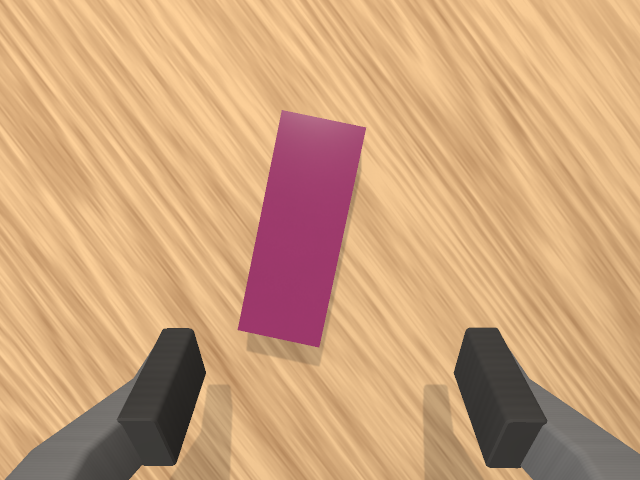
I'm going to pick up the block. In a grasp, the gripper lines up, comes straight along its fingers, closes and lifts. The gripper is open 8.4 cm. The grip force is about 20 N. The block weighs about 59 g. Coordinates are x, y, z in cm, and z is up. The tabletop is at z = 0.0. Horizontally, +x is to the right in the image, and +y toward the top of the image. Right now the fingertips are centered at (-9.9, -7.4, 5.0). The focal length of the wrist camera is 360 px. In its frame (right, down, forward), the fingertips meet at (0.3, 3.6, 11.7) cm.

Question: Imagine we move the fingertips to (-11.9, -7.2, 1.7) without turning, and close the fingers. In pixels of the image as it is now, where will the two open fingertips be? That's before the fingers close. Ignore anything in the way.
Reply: (181, 319) and (381, 318)

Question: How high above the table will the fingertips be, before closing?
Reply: 1.7 cm

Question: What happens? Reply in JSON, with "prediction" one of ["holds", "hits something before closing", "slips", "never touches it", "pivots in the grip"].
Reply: {"prediction": "holds"}

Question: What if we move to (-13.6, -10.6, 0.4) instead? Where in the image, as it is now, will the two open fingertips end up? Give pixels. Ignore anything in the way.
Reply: (156, 384) and (338, 384)

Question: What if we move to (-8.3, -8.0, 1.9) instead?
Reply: (264, 340) and (470, 339)
